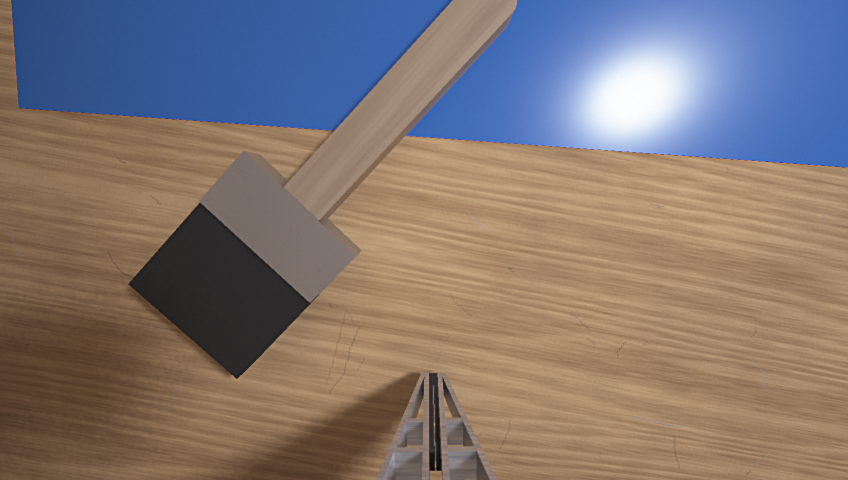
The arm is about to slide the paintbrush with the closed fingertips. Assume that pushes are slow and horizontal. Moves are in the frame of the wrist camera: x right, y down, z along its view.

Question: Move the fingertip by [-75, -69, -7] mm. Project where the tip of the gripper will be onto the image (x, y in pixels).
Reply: [244, 214]

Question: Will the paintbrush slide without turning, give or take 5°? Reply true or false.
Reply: false

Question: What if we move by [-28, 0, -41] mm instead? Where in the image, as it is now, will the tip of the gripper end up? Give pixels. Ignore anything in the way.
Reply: [343, 435]
